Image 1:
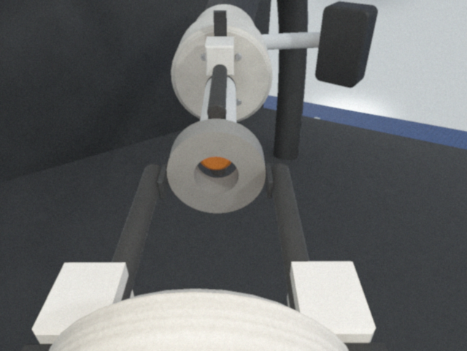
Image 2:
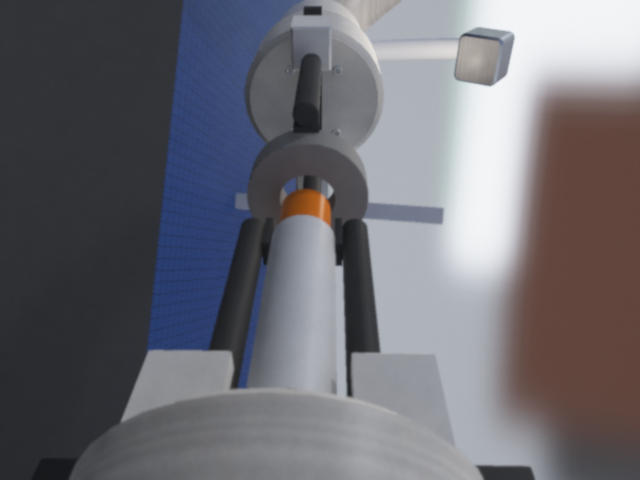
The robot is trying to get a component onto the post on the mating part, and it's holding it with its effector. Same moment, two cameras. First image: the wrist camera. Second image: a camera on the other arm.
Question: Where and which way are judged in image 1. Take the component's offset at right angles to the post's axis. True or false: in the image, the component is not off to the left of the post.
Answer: True
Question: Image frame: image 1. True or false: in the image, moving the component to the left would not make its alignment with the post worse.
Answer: True
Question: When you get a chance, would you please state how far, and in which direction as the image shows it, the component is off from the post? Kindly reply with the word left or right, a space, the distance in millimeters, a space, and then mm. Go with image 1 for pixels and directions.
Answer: right 0.9 mm
